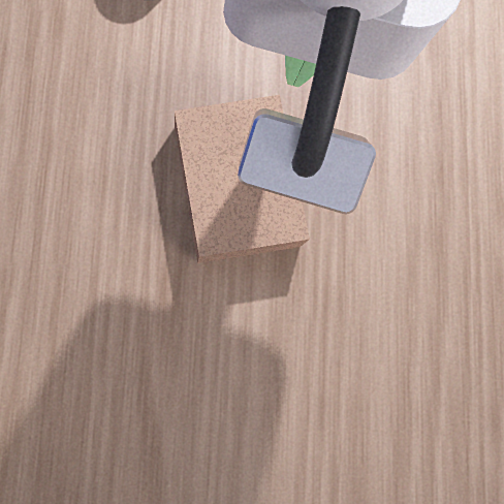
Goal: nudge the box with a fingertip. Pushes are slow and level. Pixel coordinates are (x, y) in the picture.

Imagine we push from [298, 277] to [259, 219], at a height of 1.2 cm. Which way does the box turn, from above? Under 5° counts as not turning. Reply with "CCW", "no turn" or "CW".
no turn
